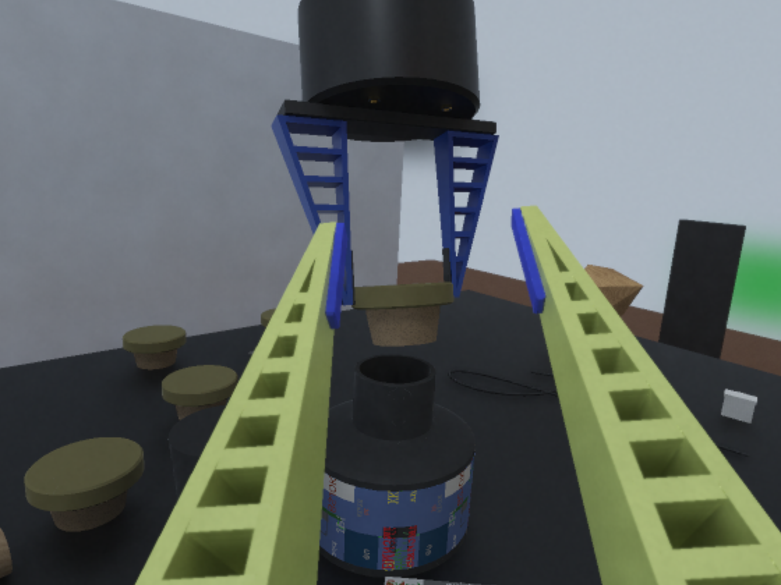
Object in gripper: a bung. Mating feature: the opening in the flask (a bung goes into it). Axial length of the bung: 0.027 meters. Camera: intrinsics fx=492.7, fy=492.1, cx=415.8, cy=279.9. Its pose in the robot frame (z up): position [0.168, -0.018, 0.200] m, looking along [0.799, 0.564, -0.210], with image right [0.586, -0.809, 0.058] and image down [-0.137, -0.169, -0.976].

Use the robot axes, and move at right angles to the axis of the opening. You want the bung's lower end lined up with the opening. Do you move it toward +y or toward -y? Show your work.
Move to the right ≈ -3.7 mm, along [0.60, -0.80, 0.00]
Move further from the camera ≈ 3.9 mm, along [0.80, 0.60, 0.00]
y: -3.7 × -0.8 + 3.9 × 0.6 = 5.3 mm
So: +y
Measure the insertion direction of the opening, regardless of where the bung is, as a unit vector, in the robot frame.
[0.00, 0.00, -1.00]
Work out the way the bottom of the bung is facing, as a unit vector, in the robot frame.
[-0.11, -0.22, -0.97]
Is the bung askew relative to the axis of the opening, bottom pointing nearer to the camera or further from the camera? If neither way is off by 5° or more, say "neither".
nearer
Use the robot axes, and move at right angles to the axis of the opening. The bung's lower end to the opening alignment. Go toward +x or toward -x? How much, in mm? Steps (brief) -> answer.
Move to the right ≈ -3.7 mm, along [0.60, -0.80, 0.00]
Move further from the camera ≈ 3.9 mm, along [0.80, 0.60, 0.00]
x: -3.7 × 0.6 + 3.9 × 0.8 = 0.9 mm
So: +x, 0.9 mm
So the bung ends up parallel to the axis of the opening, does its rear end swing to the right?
yes
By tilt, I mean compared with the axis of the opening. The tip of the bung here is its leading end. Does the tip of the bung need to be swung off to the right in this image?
No.
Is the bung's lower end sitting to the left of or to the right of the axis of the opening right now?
right
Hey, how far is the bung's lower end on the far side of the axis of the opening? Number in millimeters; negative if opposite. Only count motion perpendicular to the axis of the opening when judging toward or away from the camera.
-3.9
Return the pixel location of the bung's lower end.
[404, 341]
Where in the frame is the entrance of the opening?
[395, 368]
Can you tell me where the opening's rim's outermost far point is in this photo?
[396, 355]
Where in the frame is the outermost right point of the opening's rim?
[431, 370]
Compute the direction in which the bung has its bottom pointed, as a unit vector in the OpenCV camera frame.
[0.05, 1.00, 0.00]
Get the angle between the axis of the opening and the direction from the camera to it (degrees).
68°
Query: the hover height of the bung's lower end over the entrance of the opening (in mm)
15.1 mm
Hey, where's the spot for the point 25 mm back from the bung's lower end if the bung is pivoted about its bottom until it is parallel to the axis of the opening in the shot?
[407, 289]
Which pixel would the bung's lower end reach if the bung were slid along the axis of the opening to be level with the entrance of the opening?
[403, 372]
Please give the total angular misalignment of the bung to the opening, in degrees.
14°
